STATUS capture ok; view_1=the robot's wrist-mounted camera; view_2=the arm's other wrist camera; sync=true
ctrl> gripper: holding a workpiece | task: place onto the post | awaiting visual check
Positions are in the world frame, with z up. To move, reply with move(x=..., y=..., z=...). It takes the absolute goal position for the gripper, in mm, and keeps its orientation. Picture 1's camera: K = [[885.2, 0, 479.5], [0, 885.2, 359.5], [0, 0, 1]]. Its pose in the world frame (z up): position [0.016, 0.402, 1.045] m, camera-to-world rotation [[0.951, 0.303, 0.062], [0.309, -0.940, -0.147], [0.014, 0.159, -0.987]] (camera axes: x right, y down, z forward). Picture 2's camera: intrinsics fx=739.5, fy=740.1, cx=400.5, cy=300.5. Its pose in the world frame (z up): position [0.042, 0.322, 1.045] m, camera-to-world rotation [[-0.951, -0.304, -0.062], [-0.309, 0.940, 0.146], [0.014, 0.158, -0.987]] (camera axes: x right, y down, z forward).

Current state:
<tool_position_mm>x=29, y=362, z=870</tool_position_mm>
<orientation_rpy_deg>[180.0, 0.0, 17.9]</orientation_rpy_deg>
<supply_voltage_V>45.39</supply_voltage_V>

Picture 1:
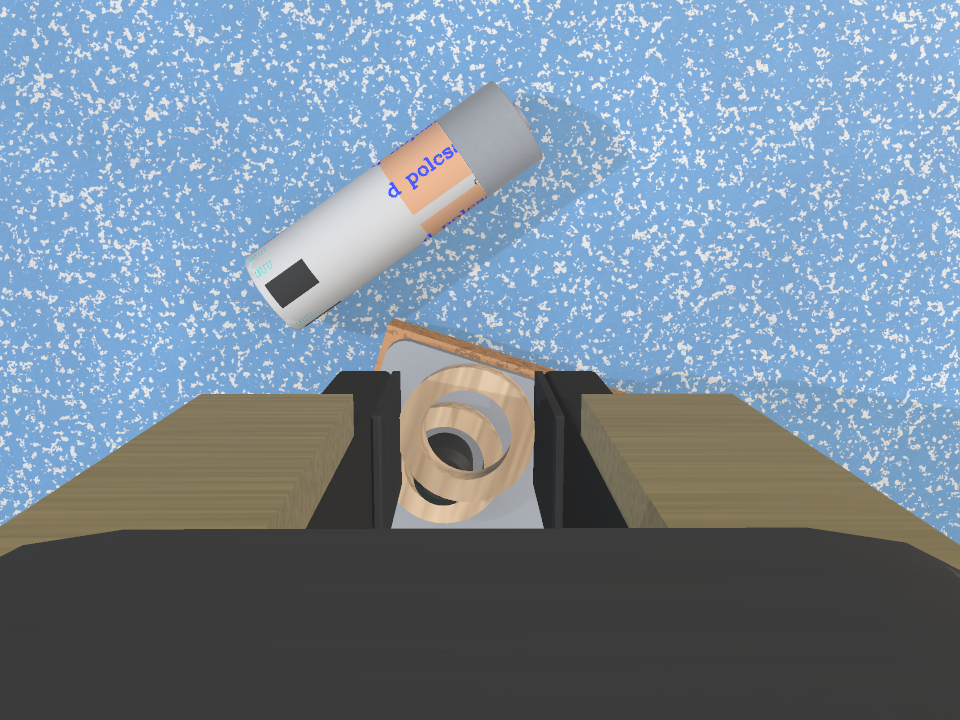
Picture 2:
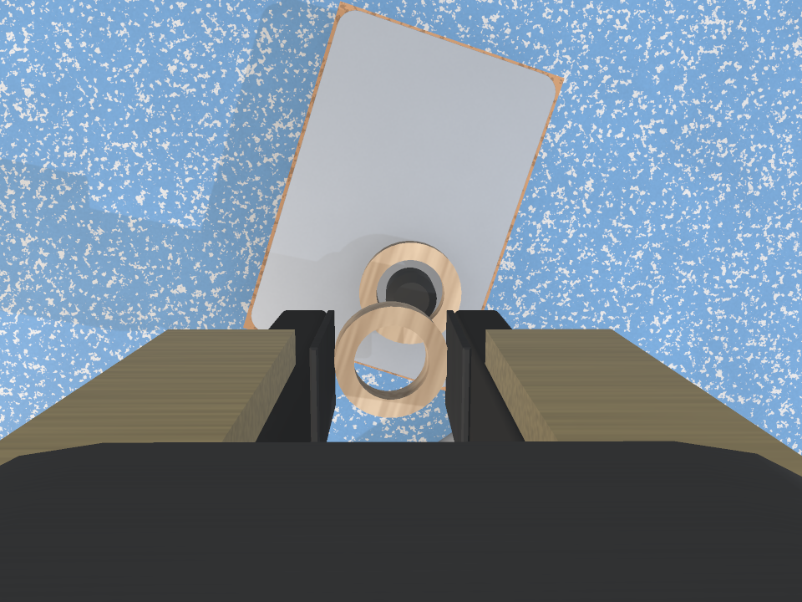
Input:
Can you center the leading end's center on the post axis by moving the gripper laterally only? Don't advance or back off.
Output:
move(x=28, y=348, z=870)
